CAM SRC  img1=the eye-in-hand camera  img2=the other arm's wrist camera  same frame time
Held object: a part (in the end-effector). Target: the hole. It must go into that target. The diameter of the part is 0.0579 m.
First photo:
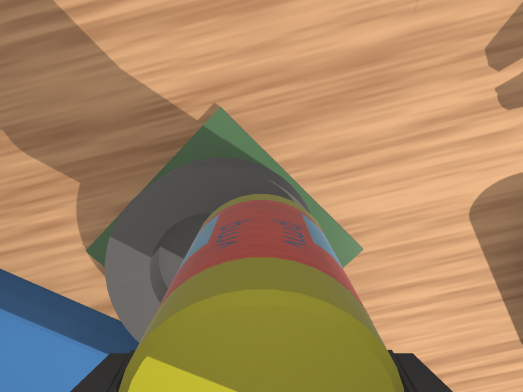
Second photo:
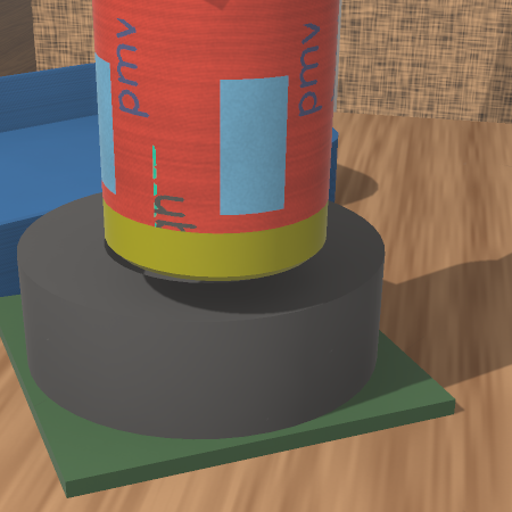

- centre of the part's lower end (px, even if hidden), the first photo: (260, 258)
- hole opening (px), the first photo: (214, 274)
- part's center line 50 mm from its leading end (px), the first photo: (261, 323)
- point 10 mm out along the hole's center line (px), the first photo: (211, 284)
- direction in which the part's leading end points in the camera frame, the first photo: [0.00, -0.22, 0.98]
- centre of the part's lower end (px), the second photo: (216, 238)
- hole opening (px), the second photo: (209, 239)
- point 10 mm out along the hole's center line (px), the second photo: (209, 207)
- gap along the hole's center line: 11 mm
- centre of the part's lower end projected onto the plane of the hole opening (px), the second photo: (216, 275)
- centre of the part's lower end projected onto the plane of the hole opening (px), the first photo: (260, 249)
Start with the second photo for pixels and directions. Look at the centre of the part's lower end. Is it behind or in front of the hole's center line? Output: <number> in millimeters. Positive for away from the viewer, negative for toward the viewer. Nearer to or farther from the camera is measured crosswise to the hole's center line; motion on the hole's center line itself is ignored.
-25
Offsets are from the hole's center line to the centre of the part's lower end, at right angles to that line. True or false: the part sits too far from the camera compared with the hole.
False
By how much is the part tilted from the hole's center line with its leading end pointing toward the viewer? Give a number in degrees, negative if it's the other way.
0
